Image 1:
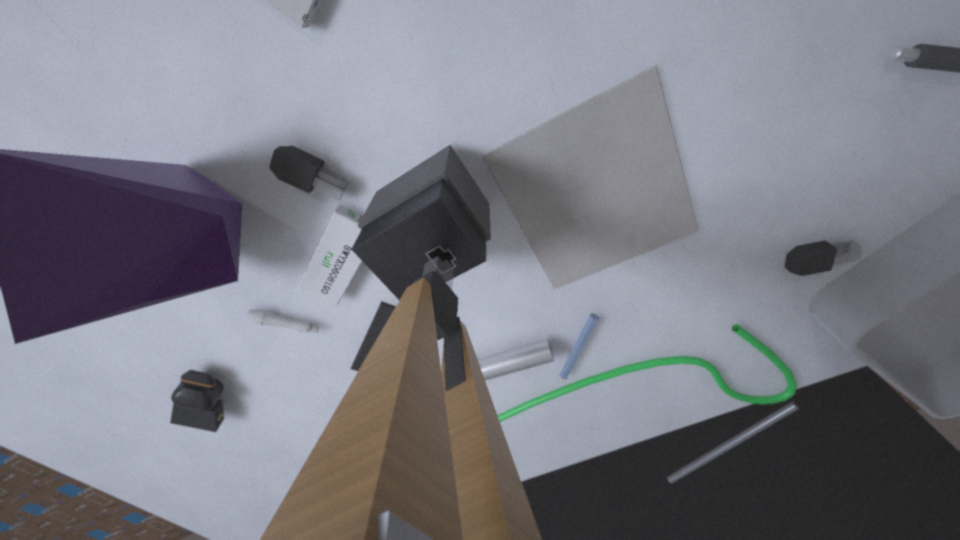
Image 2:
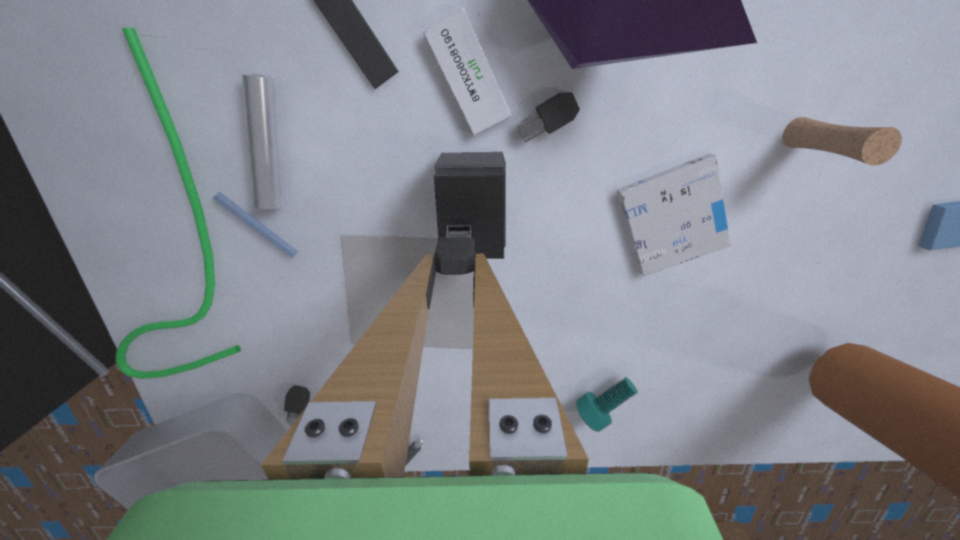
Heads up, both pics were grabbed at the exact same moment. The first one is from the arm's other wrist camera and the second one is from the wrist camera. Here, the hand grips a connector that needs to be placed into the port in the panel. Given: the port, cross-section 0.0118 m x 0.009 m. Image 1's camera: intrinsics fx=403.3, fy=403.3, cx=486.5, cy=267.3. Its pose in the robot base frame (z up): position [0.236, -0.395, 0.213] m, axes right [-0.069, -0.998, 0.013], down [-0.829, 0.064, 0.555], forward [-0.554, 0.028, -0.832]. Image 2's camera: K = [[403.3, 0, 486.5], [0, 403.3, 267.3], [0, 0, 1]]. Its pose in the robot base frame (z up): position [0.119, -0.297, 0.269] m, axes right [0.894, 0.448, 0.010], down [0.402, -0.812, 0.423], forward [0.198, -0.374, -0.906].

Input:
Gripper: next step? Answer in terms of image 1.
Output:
It's lined up and straight, so guide it straight in.

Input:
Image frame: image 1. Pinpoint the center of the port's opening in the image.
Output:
[441, 260]

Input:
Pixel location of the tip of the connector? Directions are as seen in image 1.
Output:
[439, 269]

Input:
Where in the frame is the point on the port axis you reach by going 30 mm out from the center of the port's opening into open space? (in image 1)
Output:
[434, 302]

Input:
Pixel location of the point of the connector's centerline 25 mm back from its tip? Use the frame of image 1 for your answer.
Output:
[433, 306]

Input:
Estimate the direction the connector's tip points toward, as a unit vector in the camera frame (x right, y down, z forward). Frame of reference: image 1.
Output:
[-0.01, -0.55, 0.83]

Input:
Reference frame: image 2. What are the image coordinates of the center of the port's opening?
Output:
[459, 232]

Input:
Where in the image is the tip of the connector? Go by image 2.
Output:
[458, 237]

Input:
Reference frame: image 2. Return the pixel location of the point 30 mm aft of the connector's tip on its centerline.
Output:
[454, 260]

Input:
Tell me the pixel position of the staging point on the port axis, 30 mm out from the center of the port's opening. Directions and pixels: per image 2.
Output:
[455, 254]

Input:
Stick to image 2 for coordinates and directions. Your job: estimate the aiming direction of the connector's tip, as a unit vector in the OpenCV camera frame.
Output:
[-0.01, -0.42, 0.91]

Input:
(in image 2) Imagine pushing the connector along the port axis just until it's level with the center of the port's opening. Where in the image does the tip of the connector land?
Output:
[459, 232]

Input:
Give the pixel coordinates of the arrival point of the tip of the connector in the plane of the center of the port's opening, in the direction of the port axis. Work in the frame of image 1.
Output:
[441, 260]
